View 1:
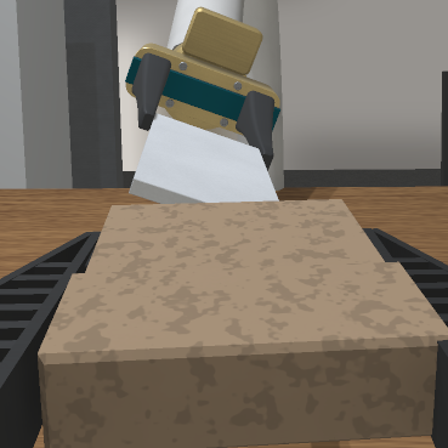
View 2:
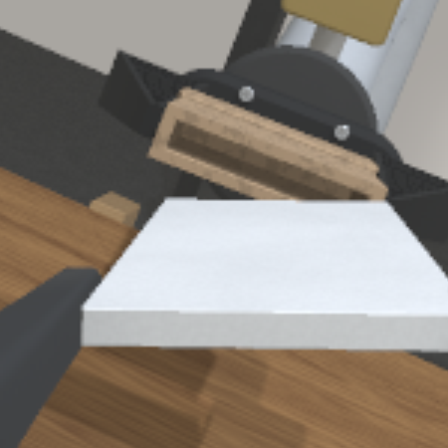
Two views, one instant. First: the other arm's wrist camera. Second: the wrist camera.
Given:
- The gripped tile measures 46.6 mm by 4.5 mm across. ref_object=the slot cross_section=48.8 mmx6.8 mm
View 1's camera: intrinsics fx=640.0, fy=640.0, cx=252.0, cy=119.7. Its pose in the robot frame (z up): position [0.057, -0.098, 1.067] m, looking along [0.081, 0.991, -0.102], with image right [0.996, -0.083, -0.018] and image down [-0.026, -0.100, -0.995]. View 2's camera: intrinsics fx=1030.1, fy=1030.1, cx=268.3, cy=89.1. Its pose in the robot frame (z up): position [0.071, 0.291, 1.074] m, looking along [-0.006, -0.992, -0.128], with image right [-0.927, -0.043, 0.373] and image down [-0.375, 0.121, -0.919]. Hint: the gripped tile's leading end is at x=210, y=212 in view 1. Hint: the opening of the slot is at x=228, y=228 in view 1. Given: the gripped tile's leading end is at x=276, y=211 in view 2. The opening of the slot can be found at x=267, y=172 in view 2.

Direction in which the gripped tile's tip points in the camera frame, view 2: [0.01, -0.03, 1.00]
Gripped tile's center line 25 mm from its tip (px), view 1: x=209, y=185
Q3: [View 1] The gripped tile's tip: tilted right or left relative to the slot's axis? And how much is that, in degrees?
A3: 0.0 degrees
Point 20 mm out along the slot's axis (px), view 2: x=267, y=182
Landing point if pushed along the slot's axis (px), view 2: x=276, y=196
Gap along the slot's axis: 0.0242 m
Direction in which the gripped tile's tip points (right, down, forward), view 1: [0.08, 0.20, -0.98]
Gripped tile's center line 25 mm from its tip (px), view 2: x=276, y=230
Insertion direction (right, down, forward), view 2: [0.00, -0.03, 1.00]
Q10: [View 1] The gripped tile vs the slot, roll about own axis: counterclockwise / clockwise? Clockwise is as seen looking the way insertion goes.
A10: Counterclockwise
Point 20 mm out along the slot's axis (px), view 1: x=225, y=201
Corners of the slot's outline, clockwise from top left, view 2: x=176, y=121, x=370, y=197, x=359, y=224, x=165, y=147
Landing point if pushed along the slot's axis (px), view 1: x=212, y=245
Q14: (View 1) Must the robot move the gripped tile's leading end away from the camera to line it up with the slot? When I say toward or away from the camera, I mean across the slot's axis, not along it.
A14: No
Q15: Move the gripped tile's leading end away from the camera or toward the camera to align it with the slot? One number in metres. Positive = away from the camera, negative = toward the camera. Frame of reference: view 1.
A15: -0.0041
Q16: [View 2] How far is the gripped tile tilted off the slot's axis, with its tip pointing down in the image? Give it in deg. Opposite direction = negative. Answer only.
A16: 0.0
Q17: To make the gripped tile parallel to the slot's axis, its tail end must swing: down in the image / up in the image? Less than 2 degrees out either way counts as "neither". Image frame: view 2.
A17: neither
